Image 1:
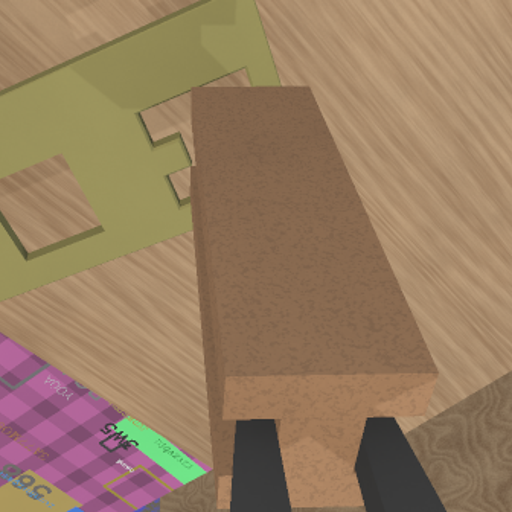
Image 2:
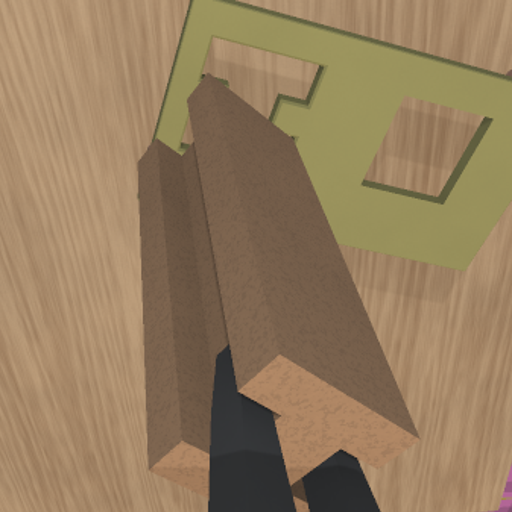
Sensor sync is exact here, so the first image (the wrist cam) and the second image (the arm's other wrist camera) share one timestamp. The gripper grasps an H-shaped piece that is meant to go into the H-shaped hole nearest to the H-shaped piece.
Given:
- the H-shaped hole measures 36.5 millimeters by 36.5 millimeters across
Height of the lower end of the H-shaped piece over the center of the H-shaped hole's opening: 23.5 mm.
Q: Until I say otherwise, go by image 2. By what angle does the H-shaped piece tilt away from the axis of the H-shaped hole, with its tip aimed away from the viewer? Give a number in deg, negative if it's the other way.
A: 0

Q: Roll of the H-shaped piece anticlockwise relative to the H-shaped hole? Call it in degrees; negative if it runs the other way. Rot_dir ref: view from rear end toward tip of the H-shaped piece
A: -22

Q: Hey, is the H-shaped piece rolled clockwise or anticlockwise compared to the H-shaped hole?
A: Clockwise
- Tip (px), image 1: (246, 142)
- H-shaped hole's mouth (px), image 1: (210, 143)
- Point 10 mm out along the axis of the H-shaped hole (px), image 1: (212, 156)
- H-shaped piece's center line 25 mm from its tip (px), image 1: (255, 182)
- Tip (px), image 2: (214, 150)
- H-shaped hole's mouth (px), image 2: (249, 109)
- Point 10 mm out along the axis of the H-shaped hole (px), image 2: (254, 122)
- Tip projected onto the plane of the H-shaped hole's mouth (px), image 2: (207, 119)
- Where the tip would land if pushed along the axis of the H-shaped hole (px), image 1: (239, 111)
